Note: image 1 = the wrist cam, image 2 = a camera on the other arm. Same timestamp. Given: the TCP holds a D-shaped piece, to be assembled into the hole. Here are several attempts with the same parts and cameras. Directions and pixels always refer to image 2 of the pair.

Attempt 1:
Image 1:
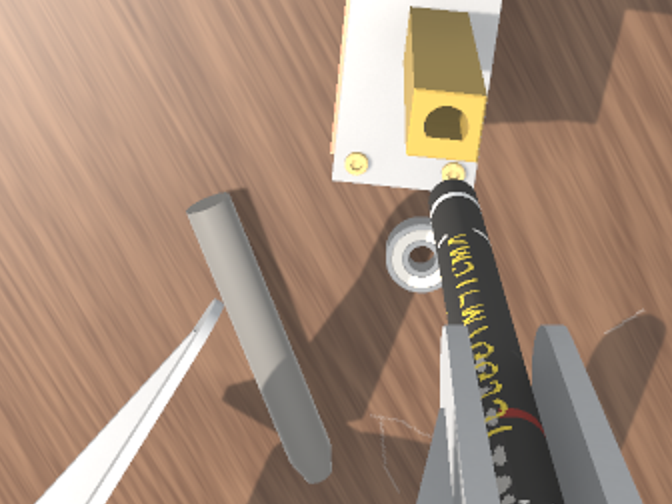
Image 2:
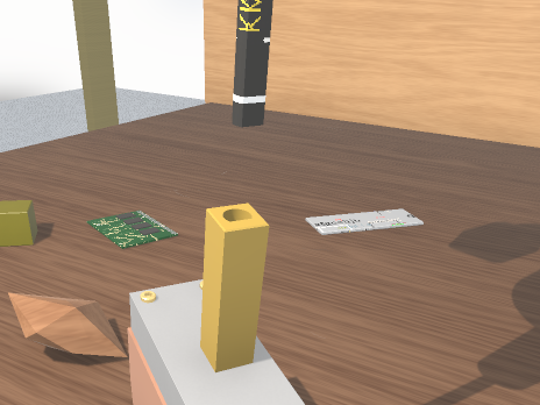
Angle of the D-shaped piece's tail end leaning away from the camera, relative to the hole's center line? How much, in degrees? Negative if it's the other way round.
5
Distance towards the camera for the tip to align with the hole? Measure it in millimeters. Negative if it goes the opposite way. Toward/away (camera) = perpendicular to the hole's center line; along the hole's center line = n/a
-1.4

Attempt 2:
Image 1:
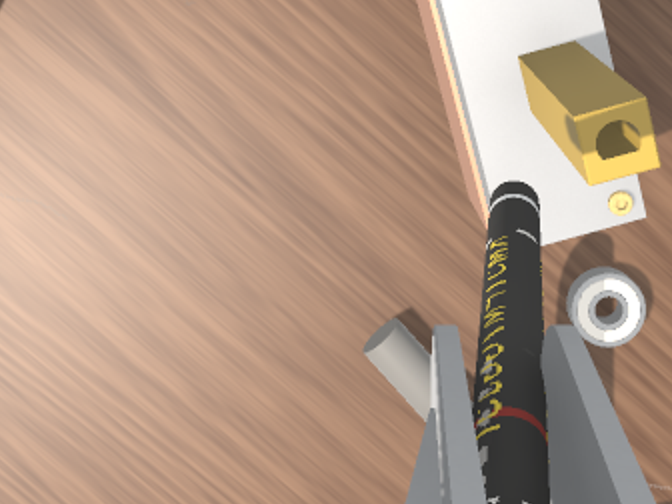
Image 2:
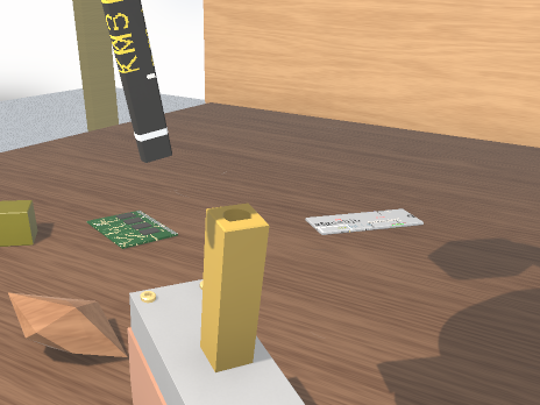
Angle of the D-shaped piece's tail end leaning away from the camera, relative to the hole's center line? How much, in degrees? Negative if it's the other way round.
-4
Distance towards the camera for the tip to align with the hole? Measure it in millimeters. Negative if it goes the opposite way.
-6.8

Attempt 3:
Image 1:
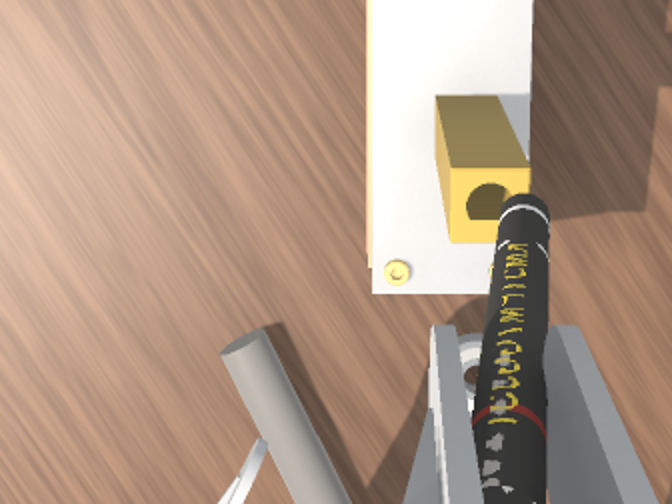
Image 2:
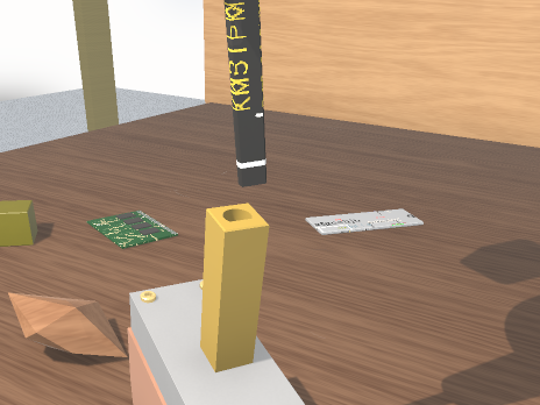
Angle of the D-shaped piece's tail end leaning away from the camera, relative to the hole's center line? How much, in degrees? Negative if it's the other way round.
-5
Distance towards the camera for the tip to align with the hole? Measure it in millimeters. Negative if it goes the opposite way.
3.5

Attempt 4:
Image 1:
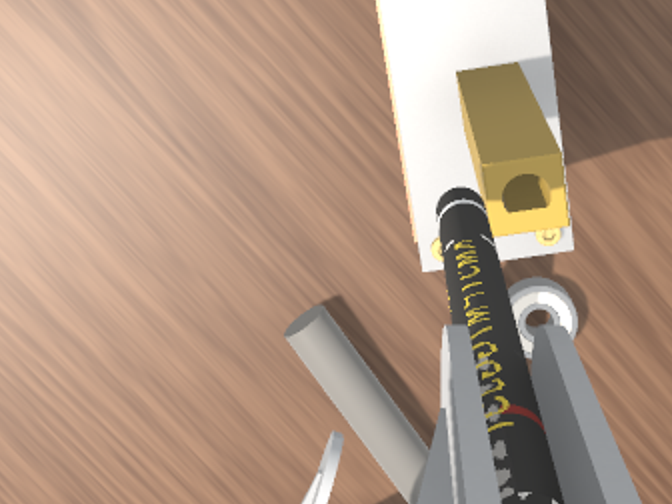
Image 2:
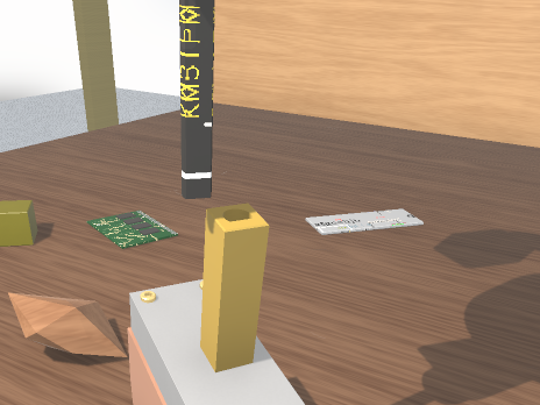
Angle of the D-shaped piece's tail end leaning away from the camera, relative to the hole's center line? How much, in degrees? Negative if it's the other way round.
3
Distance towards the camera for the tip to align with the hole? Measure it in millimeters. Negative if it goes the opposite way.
-2.4
